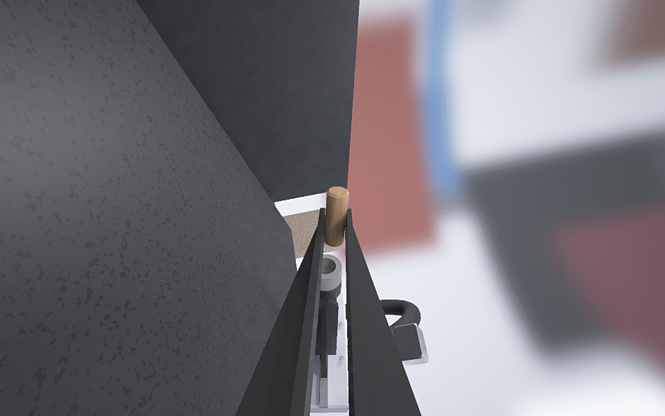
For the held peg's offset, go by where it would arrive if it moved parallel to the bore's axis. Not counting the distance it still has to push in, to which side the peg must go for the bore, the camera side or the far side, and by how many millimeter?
To the far side, 1.4 mm.
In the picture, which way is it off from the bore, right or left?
right
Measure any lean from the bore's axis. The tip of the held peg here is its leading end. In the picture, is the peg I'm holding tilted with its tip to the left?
Yes
